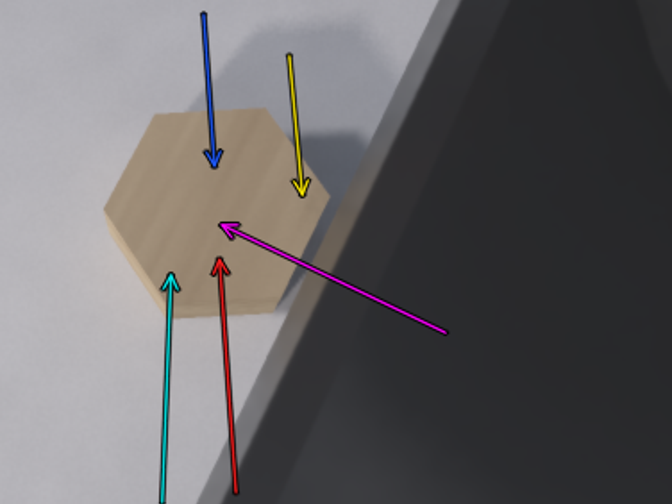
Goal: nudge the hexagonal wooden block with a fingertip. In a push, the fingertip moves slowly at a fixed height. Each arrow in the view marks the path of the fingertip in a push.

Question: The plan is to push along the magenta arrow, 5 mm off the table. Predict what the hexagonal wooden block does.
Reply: It slides along with almost no turn.

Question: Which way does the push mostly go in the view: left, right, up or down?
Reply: left

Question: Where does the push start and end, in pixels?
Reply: From (445, 332) to (222, 225)
